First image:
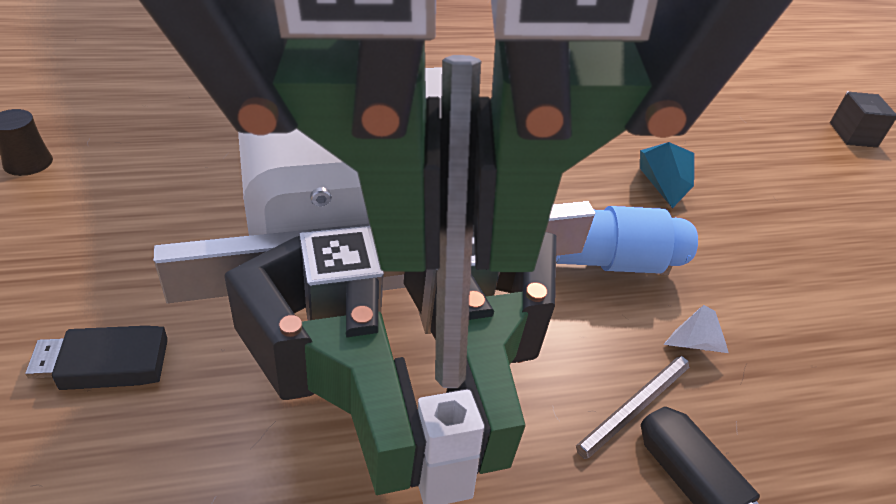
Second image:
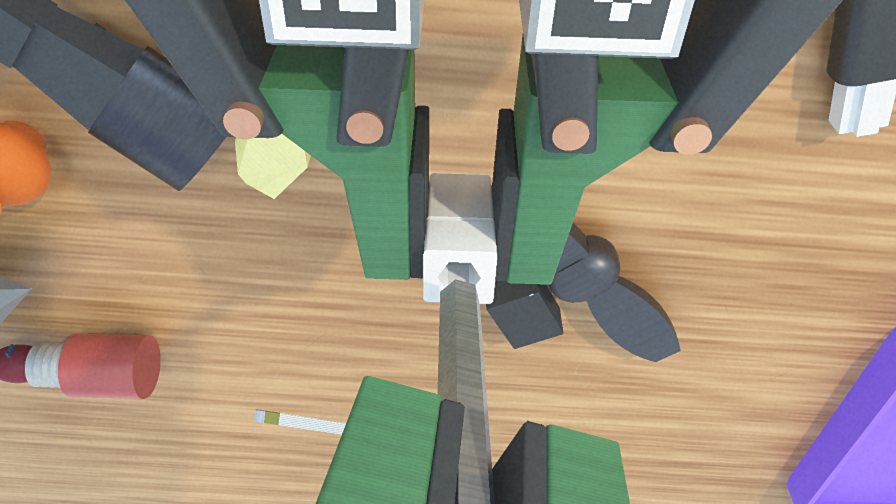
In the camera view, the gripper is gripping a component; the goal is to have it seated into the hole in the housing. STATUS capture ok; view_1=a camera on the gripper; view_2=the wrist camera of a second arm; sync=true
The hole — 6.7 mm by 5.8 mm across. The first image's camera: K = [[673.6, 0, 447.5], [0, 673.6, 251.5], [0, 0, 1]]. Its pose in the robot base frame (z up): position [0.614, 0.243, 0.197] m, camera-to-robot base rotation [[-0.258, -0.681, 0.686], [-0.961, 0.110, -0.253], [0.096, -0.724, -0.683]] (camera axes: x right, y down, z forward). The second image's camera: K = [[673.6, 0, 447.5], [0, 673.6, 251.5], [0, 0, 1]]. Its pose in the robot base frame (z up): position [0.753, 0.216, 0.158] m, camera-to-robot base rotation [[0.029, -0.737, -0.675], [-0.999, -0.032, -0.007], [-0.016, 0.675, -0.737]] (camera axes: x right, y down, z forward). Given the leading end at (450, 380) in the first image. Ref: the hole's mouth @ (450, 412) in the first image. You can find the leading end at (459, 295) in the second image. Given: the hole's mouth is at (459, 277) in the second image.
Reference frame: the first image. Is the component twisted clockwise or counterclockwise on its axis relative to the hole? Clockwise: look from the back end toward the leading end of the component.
Clockwise
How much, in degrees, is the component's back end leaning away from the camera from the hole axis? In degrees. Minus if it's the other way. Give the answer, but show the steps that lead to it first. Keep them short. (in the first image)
Leading end at (450, 380)
50 mm back along its center line: (459, 123)
If it were straight, that would be at (473, 144)
The difference has a component of 23.4 px away from the camera
At about 3.07 px/mm, that's 23.4 / 3.07 = 7.6 mm
Its back end leans asin(7.6 / 50) = 9° that way, so its leading end points towards the camera
So: 9
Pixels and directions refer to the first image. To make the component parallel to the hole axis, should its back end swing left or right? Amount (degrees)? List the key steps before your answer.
Leading end at (450, 380)
50 mm back along its center line: (459, 123)
If it were straight, that would be at (473, 144)
The difference has a component of 16.2 px left
At about 6.68 px/mm, that's 16.2 / 6.68 = 2.4 mm
Its back end leans asin(2.4 / 50) = 3° that way, so its leading end points right
So: 3 deg right
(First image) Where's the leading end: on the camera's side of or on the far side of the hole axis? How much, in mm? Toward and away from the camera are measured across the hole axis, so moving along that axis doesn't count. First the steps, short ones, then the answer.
The first image: leading end at (450, 380), hole at (450, 412)
The second image: leading end at (459, 295), hole at (459, 277)
Let g be the gap along the axis, d the offset away from the first image's camera, and s the offset to the right in the first image
s ≈ -0.7 mm
In the first image it looks 5.9 mm out along the axis: 0.64 g + 0.77 d = 5.9
In the second image it looks 2.5 mm out along the axis: 0.62 g - 0.73 d + 0.3 s = 2.5
Solving: g = 6.8 mm, d = 2.0 mm
So: 2.0 mm to the far side
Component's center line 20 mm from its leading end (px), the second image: (462, 384)
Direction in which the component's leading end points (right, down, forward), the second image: [0.00, -0.45, 0.89]
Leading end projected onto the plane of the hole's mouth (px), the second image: (459, 266)
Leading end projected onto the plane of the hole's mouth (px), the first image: (447, 404)
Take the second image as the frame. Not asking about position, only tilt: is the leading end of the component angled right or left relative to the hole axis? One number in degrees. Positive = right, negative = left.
-1
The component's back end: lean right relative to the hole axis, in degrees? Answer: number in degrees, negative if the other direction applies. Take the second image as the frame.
1
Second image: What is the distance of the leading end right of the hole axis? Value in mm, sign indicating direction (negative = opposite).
0.1
